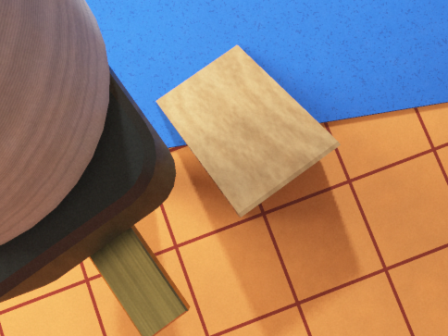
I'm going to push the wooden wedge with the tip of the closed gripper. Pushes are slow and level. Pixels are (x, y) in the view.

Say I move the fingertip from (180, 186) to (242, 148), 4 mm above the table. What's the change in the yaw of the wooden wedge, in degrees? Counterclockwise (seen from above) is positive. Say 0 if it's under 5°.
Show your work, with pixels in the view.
In the view, it goes mostly right.
The center of mass is at (251, 141).
The push's line passes through the center of mass.
Pushing right, through the center of mass, slides it with almost no turn.
Answer: 0
